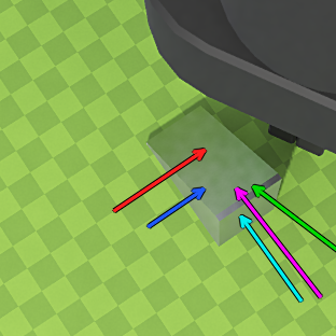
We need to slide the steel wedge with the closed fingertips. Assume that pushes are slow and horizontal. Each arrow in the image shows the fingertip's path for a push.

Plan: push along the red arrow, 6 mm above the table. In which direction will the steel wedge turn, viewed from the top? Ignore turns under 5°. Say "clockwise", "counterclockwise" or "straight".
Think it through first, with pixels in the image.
The push goes from (114, 210) to (203, 150).
In the image, it goes mostly right.
The center of mass is at (220, 180). Projected to the push's height, it's at (220, 187).
The push's line passes above the center of mass.
Pushing right, above the center of mass, turns it clockwise.
Answer: clockwise
